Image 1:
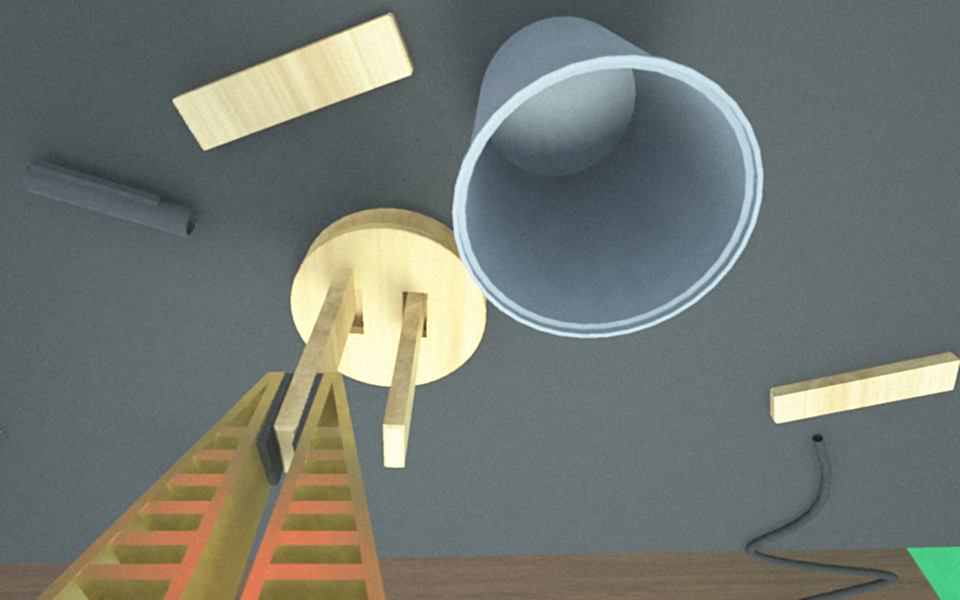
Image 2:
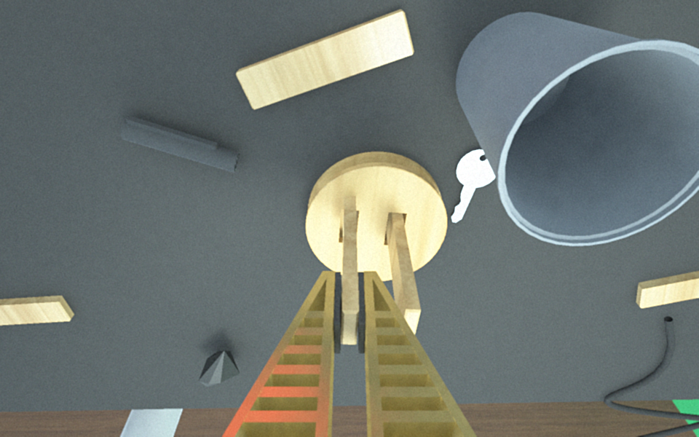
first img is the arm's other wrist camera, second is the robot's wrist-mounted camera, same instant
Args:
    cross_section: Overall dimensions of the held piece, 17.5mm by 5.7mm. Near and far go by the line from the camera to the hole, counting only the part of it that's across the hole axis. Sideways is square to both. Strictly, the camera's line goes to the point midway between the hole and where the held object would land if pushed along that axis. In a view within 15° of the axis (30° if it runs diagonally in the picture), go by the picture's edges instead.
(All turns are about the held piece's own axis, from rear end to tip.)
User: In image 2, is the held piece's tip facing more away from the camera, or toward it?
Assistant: Away

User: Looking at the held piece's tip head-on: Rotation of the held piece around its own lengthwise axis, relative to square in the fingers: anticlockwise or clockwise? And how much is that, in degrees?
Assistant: 2° anticlockwise

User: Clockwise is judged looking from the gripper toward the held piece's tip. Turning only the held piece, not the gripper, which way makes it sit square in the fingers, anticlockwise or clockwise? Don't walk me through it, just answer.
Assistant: Anticlockwise
